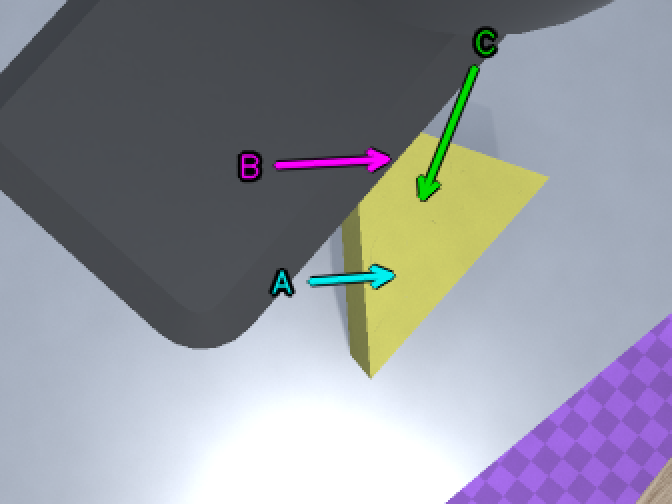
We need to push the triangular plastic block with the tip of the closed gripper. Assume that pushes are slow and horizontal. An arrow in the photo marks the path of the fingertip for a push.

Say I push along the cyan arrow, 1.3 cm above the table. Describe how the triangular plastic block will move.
It slides, and turns counterclockwise by about 25° (seen from above).
